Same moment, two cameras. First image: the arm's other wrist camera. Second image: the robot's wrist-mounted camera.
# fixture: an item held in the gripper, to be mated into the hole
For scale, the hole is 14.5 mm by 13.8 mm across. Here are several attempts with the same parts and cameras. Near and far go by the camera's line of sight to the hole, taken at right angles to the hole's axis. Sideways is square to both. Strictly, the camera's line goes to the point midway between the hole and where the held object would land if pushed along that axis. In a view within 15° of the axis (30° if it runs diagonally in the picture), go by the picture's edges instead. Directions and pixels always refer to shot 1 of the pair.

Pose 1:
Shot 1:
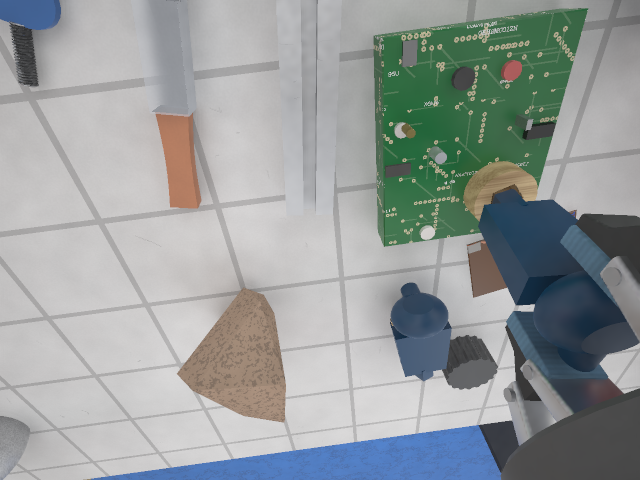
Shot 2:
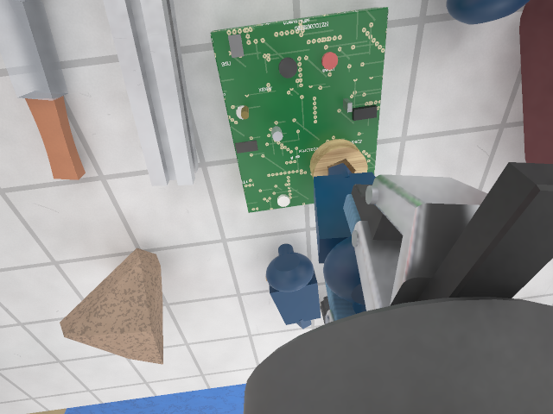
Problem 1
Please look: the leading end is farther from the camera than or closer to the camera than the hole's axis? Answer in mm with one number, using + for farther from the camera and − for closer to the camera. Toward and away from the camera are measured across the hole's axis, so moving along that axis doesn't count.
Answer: -1.5

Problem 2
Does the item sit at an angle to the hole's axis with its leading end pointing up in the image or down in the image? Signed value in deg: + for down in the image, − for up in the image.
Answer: -6
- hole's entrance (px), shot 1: (505, 200)

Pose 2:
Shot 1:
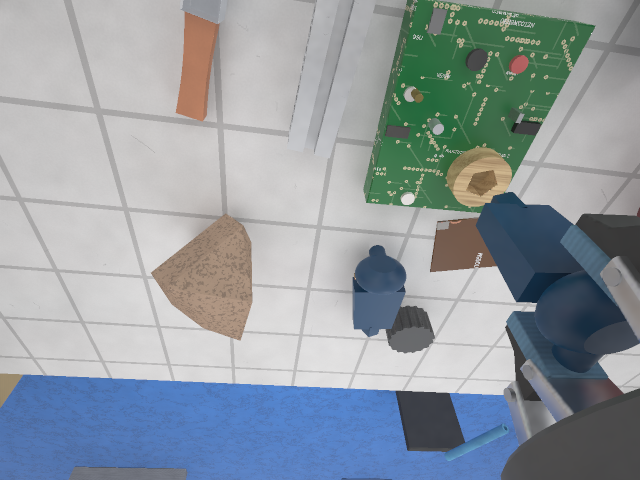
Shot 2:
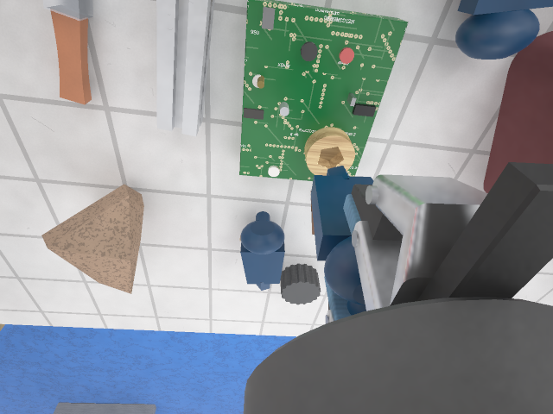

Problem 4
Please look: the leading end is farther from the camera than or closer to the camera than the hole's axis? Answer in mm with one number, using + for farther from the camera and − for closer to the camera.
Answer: -2.4

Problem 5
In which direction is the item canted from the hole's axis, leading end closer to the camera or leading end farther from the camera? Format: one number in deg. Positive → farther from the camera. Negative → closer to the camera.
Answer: 0

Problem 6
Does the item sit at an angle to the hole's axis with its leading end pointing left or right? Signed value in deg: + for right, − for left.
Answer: -2
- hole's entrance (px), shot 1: (482, 183)

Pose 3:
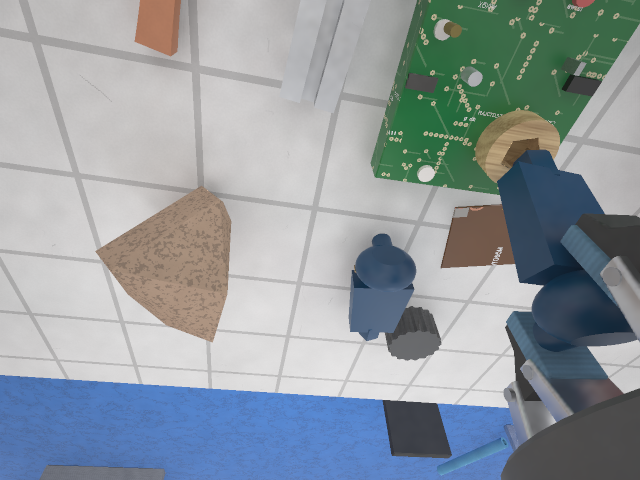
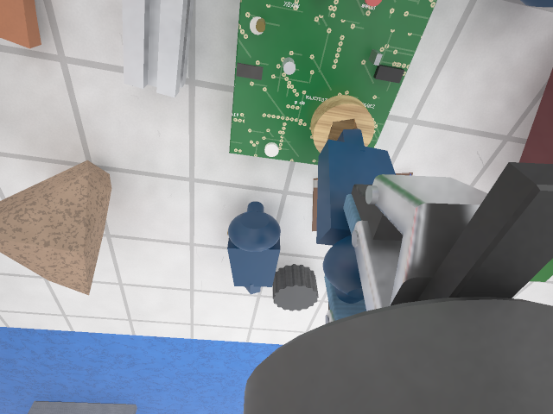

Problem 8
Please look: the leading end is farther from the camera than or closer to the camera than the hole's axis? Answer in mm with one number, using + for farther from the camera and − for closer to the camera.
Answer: 2.2

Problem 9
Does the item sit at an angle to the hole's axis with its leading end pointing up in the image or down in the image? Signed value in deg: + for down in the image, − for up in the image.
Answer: -17
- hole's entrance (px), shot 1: (521, 155)

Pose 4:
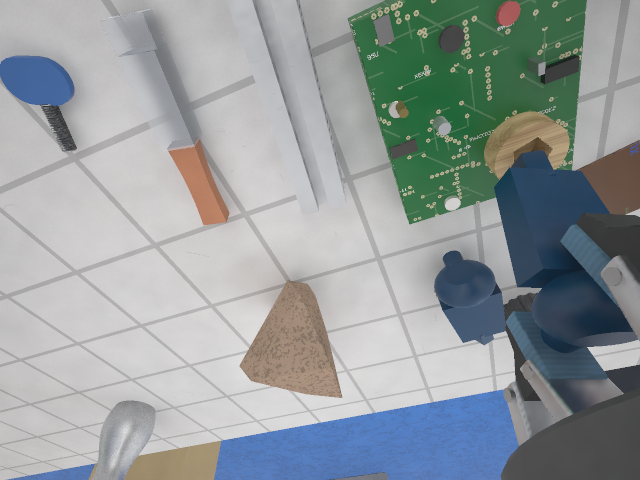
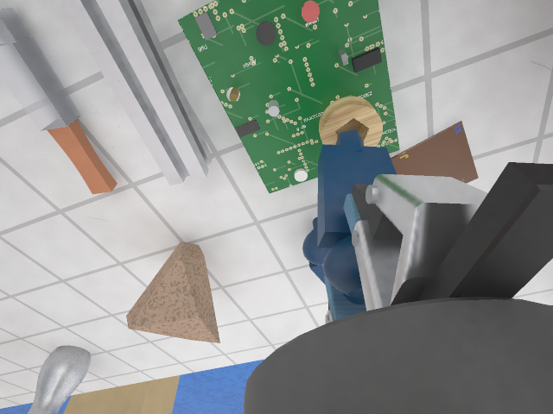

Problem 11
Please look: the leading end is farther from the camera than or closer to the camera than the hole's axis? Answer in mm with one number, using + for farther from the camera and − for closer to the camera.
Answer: -1.2

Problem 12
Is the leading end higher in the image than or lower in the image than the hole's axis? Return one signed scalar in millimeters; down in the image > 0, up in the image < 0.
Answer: 1.7

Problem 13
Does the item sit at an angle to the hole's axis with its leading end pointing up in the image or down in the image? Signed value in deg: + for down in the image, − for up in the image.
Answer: -16
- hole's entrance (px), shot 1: (531, 156)

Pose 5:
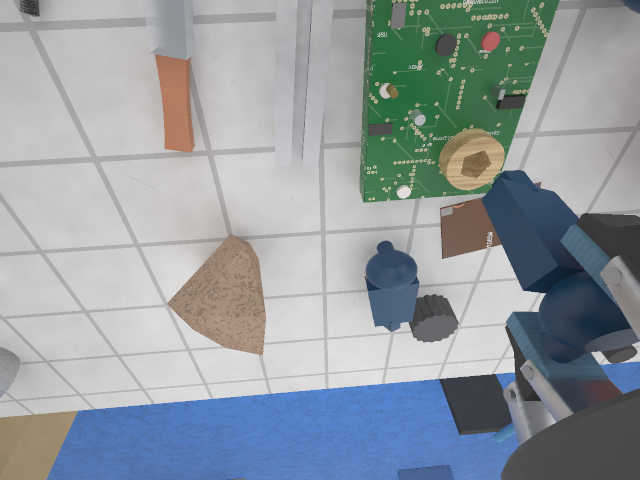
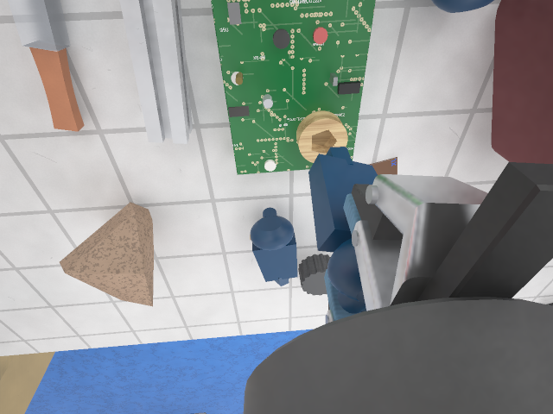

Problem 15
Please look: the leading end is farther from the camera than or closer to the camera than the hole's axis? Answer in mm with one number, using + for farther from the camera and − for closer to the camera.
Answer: -3.8

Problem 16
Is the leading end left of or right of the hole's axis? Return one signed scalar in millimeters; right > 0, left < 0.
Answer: 4.9

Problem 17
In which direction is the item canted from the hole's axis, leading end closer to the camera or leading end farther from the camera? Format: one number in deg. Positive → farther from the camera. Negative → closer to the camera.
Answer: -7

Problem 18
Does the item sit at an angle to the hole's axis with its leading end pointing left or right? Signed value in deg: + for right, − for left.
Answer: 7
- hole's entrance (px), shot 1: (475, 165)
